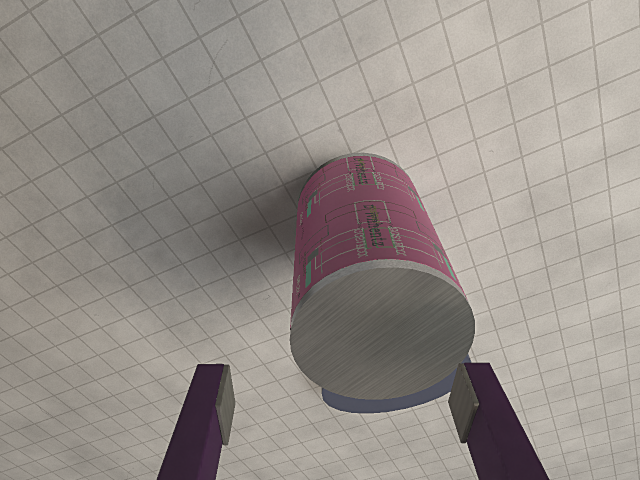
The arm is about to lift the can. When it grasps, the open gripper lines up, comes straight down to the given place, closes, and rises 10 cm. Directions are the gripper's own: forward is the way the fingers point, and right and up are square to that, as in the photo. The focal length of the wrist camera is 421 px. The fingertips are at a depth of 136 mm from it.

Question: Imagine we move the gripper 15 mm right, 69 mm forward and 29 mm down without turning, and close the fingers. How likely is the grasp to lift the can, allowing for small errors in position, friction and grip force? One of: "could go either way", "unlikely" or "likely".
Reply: unlikely

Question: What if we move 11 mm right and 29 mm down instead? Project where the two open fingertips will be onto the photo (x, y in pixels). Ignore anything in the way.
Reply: (271, 437) and (467, 435)

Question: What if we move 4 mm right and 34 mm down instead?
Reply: (253, 444) and (446, 443)

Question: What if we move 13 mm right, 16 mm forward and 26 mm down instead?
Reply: (279, 393) and (461, 391)

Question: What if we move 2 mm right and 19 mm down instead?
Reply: (245, 419) and (449, 418)
